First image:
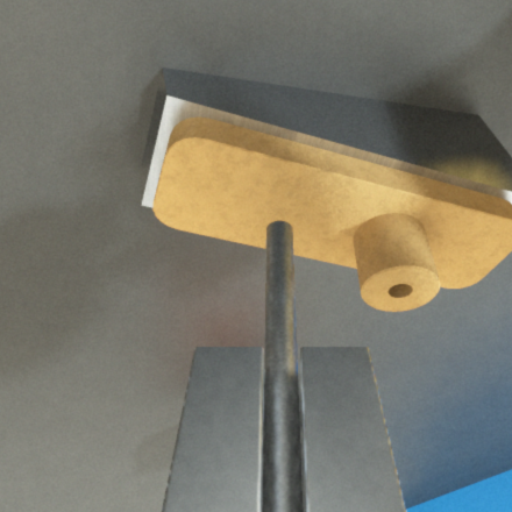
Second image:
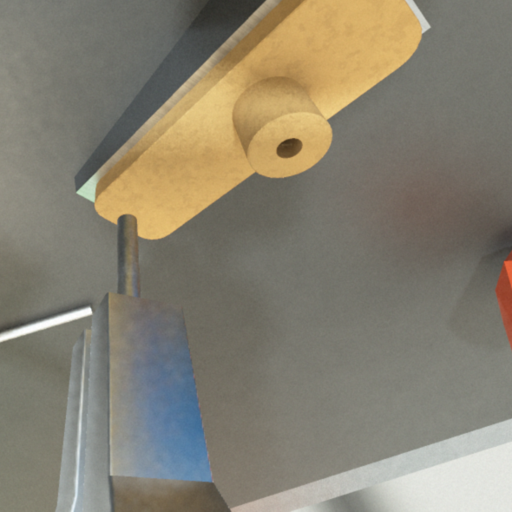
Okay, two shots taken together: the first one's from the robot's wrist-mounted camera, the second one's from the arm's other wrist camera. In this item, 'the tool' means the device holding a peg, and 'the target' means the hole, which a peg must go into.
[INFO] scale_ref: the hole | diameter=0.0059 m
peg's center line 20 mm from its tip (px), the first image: (280, 321)
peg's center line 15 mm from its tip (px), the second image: (128, 269)
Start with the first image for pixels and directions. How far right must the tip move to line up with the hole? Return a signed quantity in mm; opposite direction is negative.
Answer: 24
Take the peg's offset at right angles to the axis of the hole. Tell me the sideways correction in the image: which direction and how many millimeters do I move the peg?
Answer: Right, 24 mm
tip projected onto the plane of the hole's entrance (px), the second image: (126, 203)
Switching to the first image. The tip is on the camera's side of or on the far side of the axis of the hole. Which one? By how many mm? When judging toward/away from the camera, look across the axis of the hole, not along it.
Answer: 35 mm to the camera's side
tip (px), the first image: (279, 229)
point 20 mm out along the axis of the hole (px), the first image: (417, 369)
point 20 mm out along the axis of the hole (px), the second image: (322, 210)
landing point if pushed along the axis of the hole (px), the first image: (279, 206)
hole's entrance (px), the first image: (400, 291)
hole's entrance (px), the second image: (289, 148)
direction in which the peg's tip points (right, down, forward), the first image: [0.00, -0.70, 0.71]
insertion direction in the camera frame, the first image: [0.00, -0.70, 0.71]
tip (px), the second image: (127, 220)
